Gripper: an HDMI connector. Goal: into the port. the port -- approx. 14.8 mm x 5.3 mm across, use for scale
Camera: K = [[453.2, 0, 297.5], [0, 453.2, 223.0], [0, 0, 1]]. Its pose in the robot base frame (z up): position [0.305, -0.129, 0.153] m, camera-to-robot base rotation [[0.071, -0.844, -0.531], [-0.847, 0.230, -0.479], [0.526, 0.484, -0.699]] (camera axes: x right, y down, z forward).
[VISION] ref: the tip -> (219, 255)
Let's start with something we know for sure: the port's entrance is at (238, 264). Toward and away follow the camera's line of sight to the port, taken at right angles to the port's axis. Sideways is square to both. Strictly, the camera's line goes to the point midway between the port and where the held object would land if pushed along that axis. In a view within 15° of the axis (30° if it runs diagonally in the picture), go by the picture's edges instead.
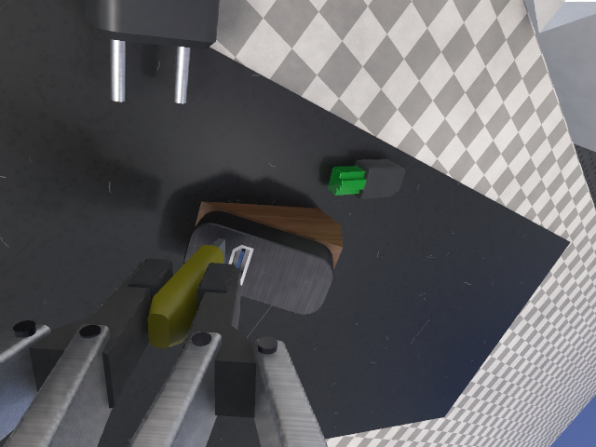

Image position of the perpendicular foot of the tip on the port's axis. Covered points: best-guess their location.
(234, 274)
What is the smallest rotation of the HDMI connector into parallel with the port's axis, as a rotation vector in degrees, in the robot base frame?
[7, -2, 0]
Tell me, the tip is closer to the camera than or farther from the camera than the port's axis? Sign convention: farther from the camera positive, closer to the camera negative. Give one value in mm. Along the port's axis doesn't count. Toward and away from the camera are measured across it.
-5
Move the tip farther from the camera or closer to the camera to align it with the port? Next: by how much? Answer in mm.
Farther, 5 mm
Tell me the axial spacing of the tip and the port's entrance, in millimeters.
8 mm
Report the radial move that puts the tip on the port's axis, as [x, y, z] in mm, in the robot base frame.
[-7.1, -4.0, 4.4]
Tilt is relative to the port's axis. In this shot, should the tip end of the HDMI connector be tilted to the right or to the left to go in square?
It should be tilted to the left.
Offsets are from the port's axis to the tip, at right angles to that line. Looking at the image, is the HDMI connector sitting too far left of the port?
Yes
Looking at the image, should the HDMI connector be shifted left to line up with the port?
No
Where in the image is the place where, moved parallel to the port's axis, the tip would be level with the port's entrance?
(224, 246)
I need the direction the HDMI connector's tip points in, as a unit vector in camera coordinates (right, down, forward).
[0.17, -0.34, 0.93]
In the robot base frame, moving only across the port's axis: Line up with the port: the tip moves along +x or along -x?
-x
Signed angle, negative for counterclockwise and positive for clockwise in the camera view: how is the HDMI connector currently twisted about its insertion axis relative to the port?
-15°
